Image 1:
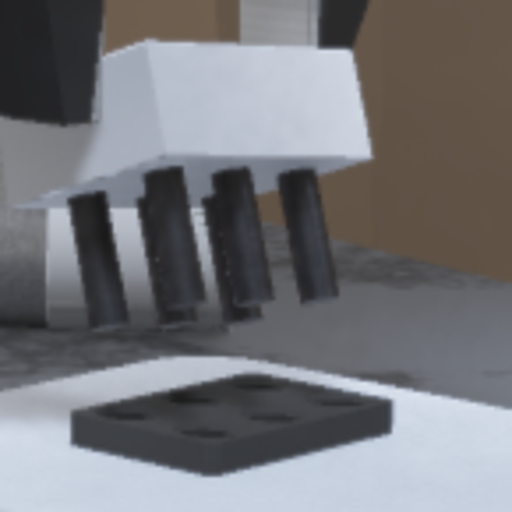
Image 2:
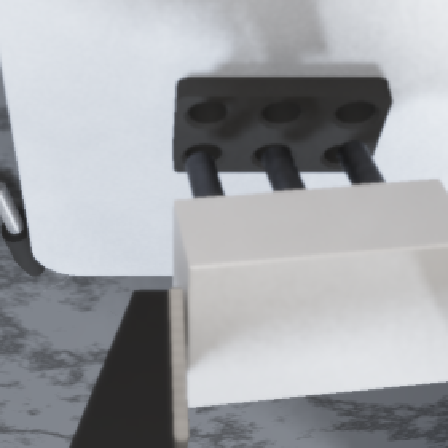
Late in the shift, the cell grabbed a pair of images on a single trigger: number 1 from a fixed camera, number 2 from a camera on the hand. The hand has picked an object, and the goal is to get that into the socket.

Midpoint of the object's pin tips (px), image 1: (216, 314)
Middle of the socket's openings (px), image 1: (233, 406)
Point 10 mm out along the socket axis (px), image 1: (236, 322)
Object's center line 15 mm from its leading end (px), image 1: (193, 189)
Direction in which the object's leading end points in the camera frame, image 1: [0.16, 0.98, -0.15]
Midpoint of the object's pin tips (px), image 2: (274, 189)
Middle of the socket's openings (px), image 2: (277, 136)
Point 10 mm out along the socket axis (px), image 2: (284, 188)
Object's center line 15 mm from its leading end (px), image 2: (299, 254)
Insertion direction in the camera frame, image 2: [0.00, -0.75, 0.66]
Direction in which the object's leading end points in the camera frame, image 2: [-0.10, -0.46, 0.88]
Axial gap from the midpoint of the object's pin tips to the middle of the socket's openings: 11.1 mm
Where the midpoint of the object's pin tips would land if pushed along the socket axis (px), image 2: (267, 131)
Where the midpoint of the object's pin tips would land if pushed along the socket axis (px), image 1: (213, 406)

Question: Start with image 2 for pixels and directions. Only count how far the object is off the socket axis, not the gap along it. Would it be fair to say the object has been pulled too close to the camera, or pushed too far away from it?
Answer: pulled

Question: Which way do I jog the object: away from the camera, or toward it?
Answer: away

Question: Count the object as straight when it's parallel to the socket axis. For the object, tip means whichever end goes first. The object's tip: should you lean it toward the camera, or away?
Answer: toward

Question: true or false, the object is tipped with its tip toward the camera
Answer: false

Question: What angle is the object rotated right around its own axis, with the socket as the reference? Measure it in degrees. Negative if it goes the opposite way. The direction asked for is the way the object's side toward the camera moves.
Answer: 0

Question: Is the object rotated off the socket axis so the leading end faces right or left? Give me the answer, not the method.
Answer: Left
